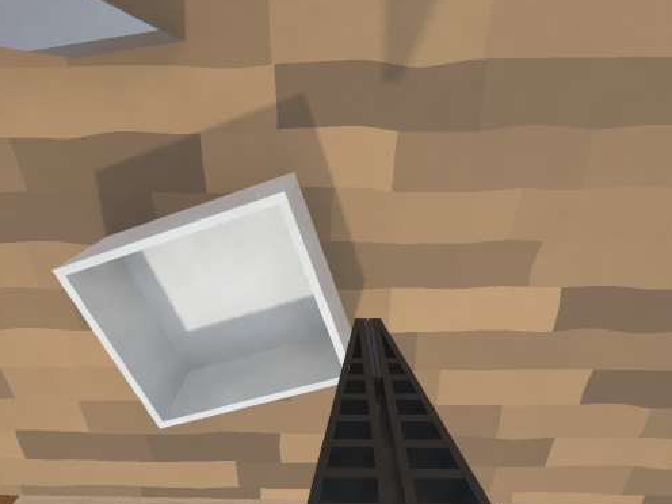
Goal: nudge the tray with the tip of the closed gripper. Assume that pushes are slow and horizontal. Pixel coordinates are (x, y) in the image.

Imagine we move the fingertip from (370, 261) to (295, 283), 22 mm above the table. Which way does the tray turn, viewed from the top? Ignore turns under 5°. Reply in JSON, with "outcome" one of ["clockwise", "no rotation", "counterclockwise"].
{"outcome": "no rotation"}
